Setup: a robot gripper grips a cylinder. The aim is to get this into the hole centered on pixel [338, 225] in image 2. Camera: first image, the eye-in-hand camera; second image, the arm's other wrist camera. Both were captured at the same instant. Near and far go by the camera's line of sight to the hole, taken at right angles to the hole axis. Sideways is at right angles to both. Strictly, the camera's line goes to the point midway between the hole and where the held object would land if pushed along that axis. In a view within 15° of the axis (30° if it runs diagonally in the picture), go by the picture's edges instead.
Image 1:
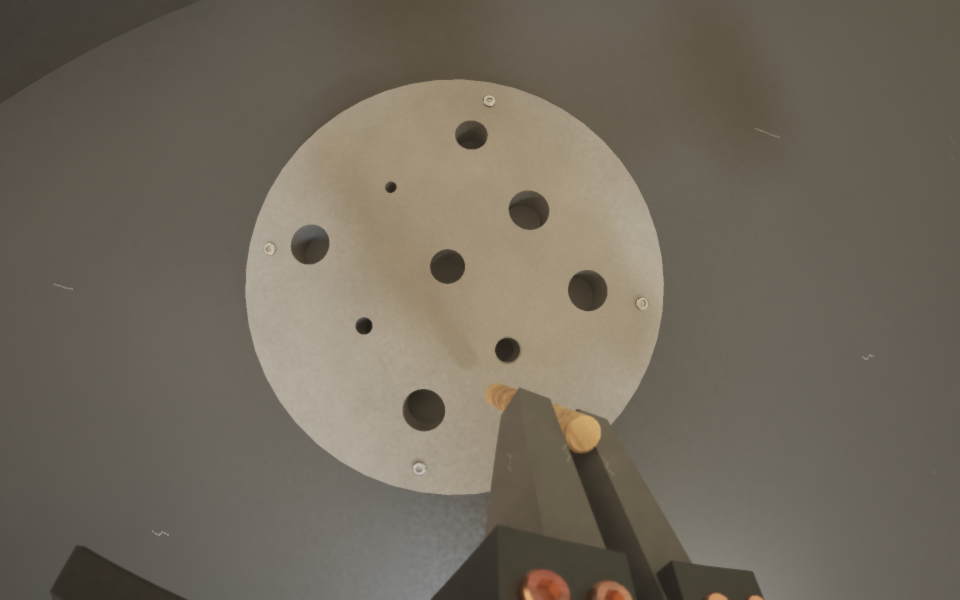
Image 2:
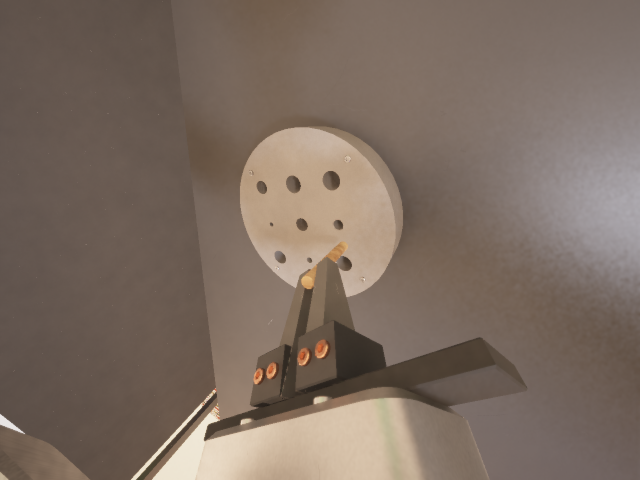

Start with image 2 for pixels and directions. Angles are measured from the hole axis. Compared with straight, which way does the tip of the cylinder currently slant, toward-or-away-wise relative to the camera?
Away from the camera
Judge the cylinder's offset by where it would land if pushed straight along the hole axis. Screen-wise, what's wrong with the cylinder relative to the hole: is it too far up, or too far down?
It's too far down on the screen.
